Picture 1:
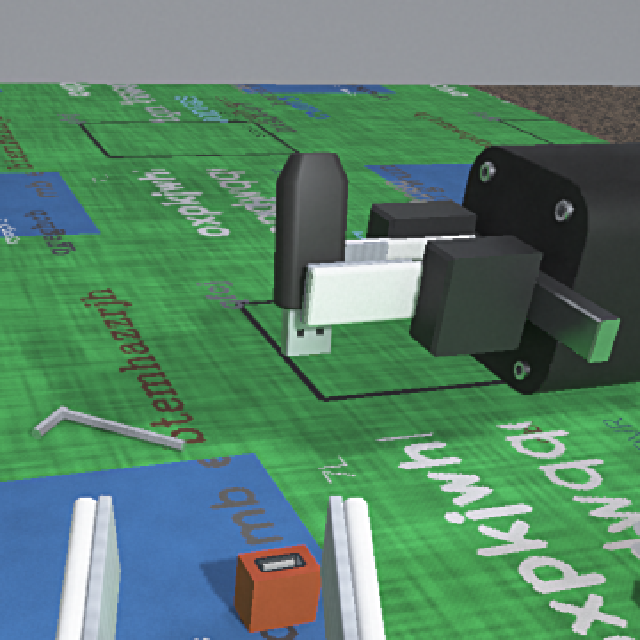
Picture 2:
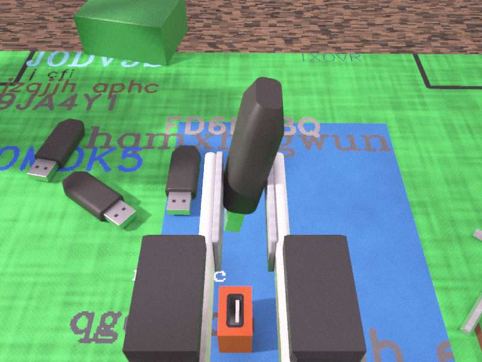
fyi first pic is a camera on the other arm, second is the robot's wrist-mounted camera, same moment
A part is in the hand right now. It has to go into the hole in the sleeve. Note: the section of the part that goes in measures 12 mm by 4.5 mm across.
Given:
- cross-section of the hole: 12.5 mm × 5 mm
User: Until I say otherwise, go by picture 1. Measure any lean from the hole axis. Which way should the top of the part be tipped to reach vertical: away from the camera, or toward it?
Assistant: toward
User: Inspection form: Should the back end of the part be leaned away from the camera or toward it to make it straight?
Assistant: The back end should be leaned 10° toward the camera.
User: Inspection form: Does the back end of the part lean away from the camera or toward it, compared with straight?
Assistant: The back end leans 10° away from the camera.
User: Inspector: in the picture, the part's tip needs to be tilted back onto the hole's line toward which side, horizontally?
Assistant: Left
